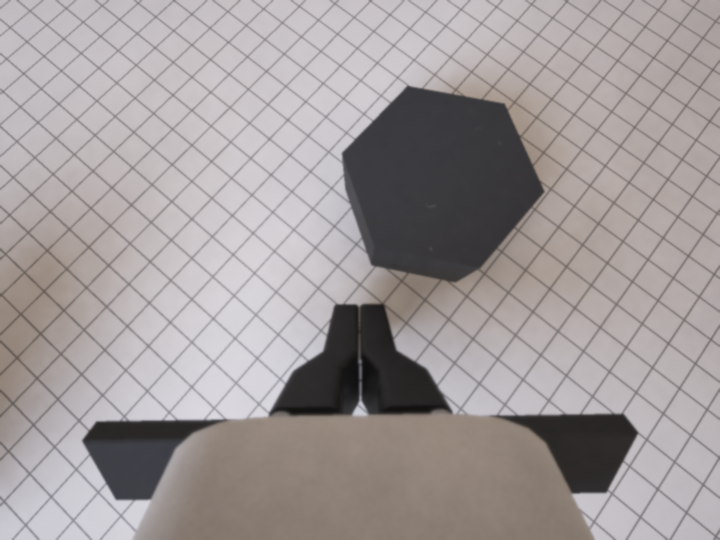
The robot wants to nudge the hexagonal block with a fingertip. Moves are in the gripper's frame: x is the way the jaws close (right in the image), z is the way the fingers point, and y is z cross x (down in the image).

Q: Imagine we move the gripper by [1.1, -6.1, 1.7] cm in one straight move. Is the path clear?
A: No

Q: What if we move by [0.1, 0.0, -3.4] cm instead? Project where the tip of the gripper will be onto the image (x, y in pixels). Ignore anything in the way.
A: [362, 405]

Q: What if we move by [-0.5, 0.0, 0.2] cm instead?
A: [346, 327]

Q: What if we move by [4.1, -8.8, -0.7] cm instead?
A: [533, 41]
